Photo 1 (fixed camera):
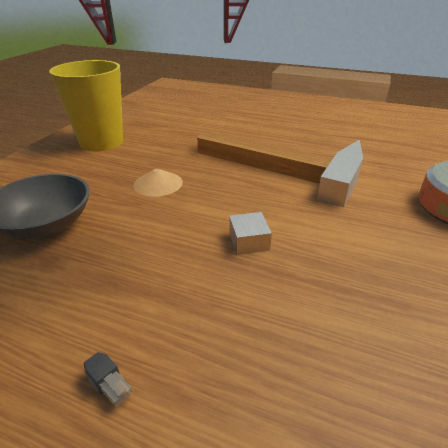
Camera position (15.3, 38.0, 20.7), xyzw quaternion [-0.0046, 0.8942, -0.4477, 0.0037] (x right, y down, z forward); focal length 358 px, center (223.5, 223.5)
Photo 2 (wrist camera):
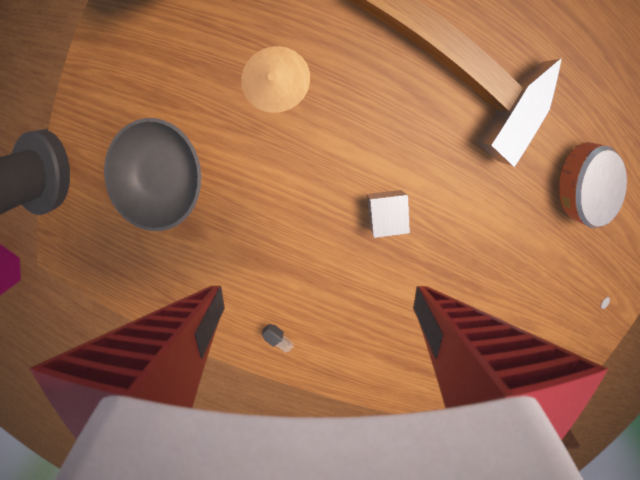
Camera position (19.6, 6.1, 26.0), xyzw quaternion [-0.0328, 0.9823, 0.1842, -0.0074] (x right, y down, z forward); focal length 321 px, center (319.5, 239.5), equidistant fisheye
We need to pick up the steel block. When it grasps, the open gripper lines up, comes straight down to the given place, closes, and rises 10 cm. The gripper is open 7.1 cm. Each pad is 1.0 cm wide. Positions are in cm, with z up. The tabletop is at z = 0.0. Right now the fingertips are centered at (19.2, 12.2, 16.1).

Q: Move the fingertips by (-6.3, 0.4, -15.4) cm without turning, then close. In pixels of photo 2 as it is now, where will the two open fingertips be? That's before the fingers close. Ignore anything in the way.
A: (352, 207) and (434, 208)

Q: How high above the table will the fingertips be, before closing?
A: 0.7 cm

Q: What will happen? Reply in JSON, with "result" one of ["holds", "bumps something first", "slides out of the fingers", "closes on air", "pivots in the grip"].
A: {"result": "holds"}
